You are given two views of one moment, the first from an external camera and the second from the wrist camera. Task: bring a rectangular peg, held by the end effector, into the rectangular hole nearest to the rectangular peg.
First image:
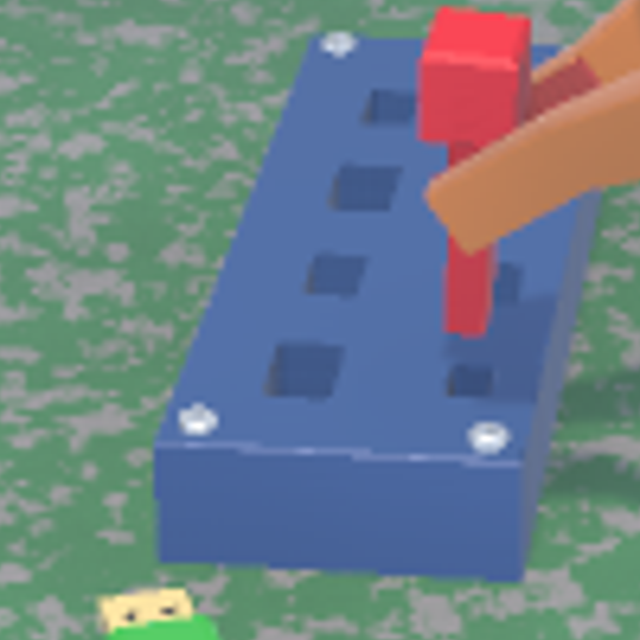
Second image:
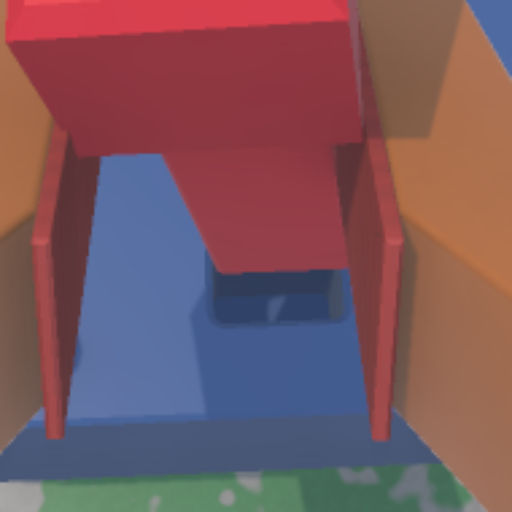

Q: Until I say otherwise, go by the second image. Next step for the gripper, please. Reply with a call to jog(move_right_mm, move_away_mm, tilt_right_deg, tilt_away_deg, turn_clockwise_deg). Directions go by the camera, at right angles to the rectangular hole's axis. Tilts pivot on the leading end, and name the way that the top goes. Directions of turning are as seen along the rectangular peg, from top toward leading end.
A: jog(0.0, -0.1, 7, 4, -3)
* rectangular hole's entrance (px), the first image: (470, 379)
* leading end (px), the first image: (469, 315)
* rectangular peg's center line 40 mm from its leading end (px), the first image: (475, 80)
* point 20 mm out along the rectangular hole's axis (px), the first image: (469, 257)
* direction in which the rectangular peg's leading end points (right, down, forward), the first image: [-0.05, 0.79, 0.61]
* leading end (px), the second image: (283, 230)
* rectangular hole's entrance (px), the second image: (277, 280)
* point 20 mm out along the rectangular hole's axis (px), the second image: (289, 180)
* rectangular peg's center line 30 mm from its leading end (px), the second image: (228, 51)
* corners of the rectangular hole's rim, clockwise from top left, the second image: (210, 245), (339, 240), (345, 316), (214, 322)
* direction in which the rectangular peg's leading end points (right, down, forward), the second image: [0.15, 0.38, 0.91]
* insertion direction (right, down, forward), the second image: [0.02, 0.43, 0.90]
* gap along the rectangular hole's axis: 11 mm
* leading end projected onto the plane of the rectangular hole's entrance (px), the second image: (277, 279)
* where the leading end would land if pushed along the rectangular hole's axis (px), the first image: (469, 379)
